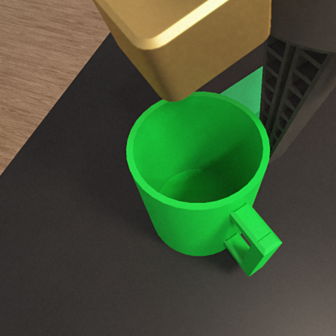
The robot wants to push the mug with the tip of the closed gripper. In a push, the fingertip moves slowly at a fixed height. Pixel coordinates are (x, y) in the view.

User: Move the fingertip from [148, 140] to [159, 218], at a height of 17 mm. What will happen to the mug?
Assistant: It slides, and turns counterclockwise by about 35° (seen from above).
